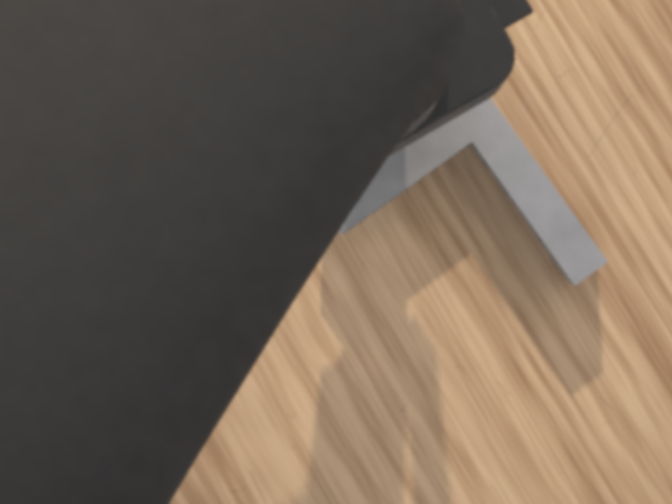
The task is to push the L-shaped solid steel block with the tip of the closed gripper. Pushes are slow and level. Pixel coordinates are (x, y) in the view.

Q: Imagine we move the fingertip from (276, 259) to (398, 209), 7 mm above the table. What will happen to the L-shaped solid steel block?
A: It slides along with almost no turn.
